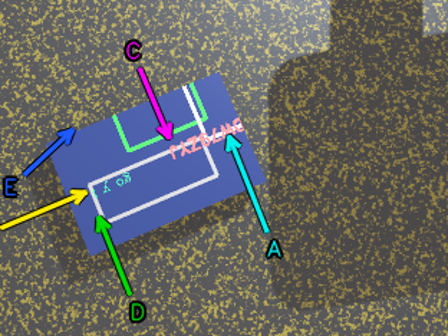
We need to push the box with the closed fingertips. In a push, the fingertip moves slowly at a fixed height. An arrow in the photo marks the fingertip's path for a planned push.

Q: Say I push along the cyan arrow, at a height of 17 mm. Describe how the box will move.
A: It slides, and turns counterclockwise by about 30° (seen from above).
